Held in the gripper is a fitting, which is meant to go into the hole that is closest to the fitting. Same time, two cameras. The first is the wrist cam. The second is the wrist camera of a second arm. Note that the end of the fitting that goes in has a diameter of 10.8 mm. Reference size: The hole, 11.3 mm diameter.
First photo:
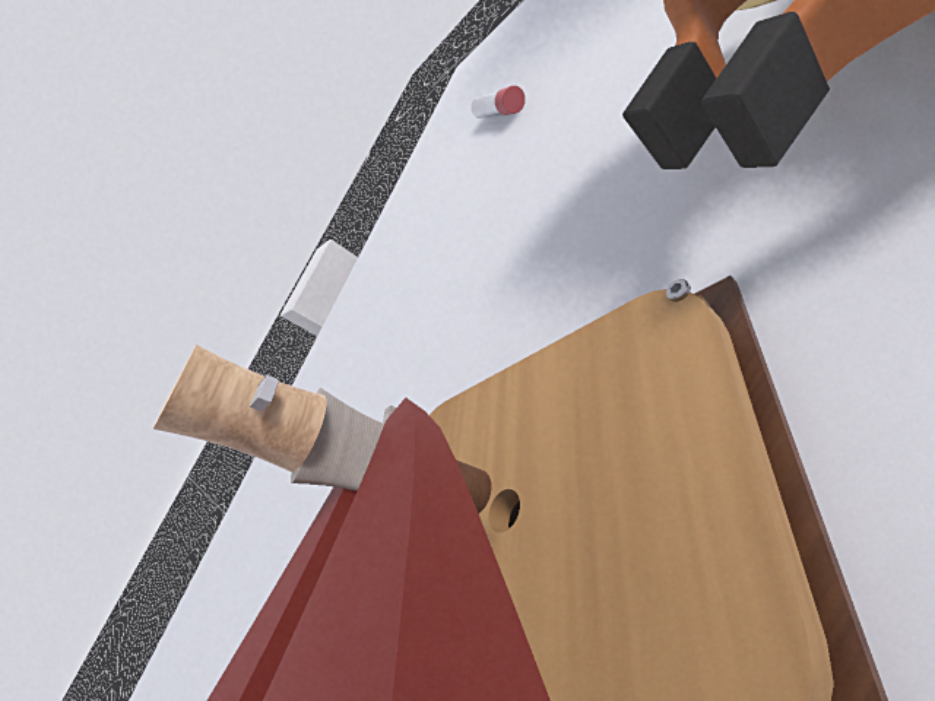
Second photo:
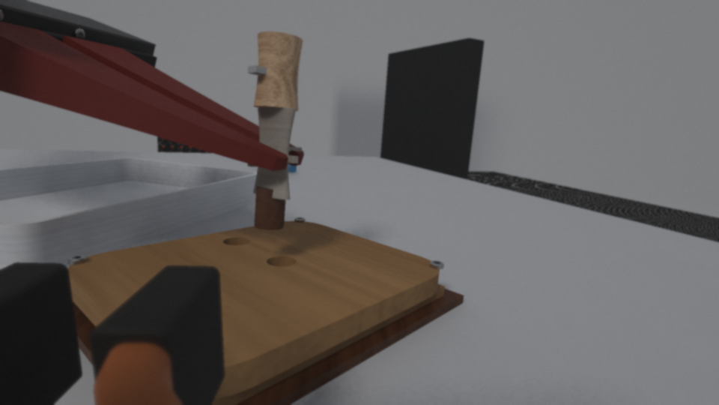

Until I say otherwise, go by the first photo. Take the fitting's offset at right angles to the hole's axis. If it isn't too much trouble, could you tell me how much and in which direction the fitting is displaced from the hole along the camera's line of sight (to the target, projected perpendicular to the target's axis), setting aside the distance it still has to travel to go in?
5.1 mm toward the camera

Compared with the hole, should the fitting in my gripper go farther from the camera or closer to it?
It should go farther from the camera.

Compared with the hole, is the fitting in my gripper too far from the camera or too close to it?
It's too close to the camera.

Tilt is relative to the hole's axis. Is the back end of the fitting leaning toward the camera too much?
No

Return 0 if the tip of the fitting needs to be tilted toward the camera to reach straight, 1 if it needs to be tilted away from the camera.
1

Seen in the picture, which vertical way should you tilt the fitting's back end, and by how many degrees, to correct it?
Up, 4°
